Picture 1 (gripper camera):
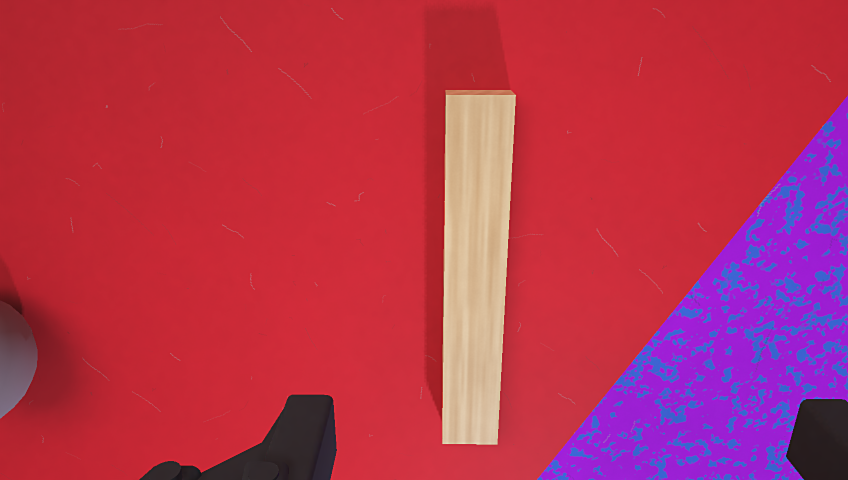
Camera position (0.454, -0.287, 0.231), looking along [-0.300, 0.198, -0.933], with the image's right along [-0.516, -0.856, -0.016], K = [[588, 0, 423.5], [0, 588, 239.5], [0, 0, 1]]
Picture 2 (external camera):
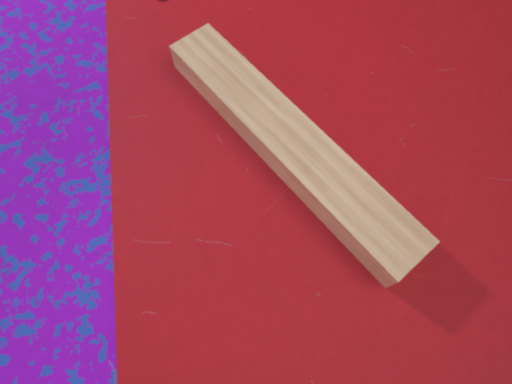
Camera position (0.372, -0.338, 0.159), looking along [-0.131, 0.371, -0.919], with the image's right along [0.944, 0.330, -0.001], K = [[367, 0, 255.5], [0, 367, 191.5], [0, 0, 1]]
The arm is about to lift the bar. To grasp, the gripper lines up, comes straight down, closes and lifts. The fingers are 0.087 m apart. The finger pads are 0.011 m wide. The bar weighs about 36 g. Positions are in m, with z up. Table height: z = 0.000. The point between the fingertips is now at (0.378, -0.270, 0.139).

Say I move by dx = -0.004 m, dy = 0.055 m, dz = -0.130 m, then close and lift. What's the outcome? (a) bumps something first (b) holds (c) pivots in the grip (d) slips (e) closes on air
a

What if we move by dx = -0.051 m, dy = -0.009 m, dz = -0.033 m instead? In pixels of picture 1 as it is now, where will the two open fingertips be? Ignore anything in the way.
(490, 464) and (818, 468)

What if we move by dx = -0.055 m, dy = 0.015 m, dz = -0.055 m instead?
(421, 455) and (702, 458)
